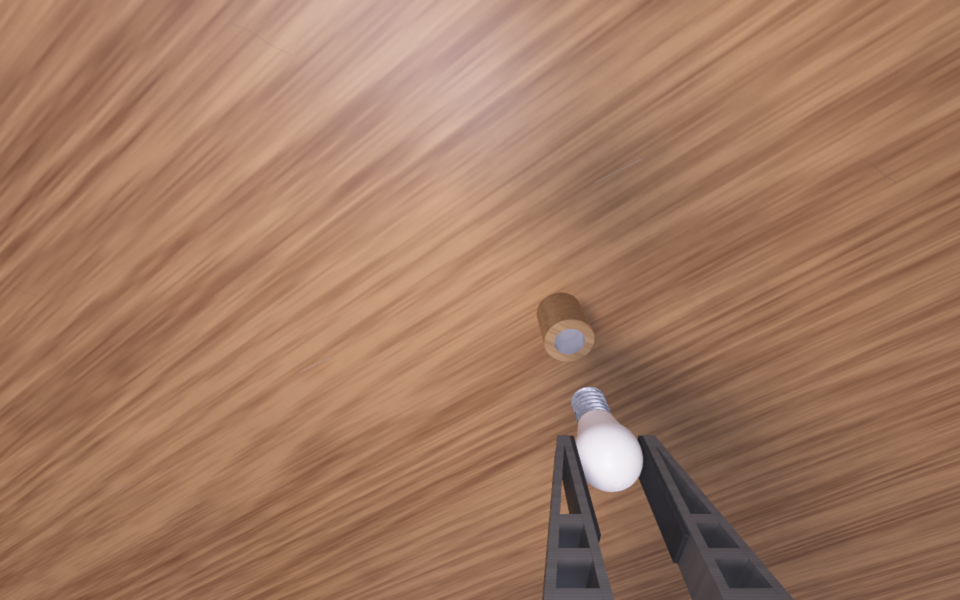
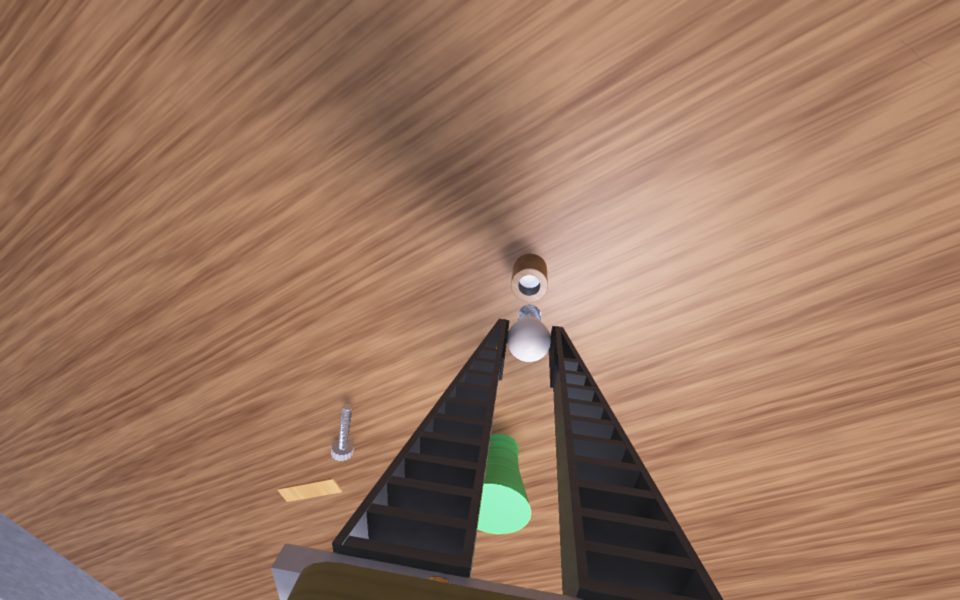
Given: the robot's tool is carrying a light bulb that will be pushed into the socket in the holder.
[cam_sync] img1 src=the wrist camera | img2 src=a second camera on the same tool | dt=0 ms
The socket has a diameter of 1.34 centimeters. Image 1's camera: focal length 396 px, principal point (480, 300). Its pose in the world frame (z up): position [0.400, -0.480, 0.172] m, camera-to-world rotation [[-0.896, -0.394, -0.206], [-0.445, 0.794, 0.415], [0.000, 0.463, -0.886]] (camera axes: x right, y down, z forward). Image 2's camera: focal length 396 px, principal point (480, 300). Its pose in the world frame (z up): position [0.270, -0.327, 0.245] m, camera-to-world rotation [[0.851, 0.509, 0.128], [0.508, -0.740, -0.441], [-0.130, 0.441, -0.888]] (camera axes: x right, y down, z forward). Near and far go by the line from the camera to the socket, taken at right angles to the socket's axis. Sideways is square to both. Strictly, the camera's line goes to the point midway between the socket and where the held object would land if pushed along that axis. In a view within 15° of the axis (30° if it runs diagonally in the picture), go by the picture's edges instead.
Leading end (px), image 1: (587, 398)
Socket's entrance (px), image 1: (569, 341)
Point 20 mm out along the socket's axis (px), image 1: (579, 370)
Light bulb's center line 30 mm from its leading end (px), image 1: (612, 469)
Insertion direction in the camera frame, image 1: [0.00, -0.46, 0.89]
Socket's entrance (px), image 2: (529, 285)
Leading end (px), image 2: (529, 314)
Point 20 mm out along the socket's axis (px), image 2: (528, 300)
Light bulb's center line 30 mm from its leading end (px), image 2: (528, 345)
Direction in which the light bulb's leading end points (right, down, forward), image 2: [0.13, -0.44, 0.89]
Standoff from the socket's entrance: 36.4 mm
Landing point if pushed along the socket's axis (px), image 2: (530, 285)
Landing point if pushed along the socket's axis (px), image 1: (567, 342)
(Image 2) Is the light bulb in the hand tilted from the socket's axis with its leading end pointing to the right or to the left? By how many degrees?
0°
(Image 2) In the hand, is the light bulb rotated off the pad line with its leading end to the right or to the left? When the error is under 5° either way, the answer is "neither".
neither
